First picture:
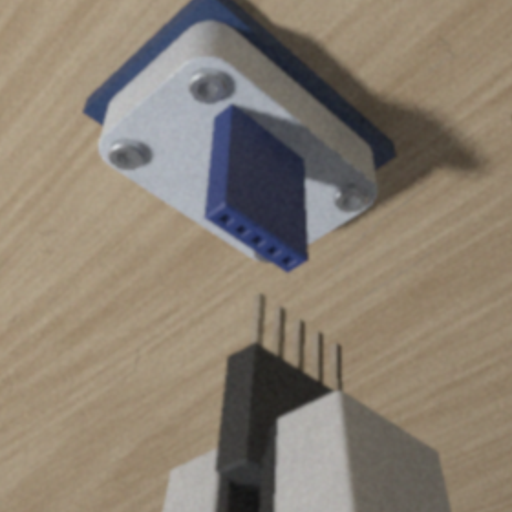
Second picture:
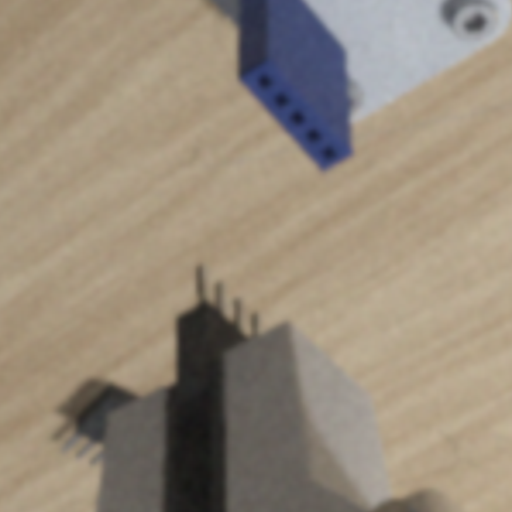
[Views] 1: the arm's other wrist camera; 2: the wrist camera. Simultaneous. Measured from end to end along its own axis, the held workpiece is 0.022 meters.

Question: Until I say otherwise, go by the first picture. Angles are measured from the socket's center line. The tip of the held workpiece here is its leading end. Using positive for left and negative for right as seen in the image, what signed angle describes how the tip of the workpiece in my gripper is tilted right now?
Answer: -3°
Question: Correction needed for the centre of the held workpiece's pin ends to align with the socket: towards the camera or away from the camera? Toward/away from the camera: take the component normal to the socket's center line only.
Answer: Away
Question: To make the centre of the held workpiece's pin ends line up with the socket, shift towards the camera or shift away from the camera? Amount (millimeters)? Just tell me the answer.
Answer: Away, 11.0 mm
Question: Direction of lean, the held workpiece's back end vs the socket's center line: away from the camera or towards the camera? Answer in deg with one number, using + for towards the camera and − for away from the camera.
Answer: 0
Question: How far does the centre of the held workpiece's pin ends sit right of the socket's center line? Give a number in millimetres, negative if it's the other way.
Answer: 5.8
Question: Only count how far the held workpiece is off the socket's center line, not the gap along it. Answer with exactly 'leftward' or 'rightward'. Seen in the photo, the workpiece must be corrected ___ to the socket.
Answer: leftward
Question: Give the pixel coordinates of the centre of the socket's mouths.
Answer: [258, 241]
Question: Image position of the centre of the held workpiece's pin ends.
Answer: [299, 321]
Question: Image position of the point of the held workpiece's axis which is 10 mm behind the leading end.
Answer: [297, 393]
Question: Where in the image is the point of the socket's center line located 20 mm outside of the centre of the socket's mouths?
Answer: [255, 348]
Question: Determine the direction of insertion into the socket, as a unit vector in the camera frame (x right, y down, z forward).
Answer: [0.00, -0.69, 0.72]
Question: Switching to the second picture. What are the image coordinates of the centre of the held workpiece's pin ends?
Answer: [238, 299]
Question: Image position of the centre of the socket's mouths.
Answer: [296, 118]
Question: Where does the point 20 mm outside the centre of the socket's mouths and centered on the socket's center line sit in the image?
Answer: [298, 218]
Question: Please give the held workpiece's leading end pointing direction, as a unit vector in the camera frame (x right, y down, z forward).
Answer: [-0.03, -0.72, 0.69]
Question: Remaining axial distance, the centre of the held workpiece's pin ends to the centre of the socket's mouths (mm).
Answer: 23.2 mm
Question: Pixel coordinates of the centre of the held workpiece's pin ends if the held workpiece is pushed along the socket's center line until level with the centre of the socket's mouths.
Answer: [241, 180]
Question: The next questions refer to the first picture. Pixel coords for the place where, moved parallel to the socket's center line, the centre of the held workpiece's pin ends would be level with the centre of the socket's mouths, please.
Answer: [295, 192]
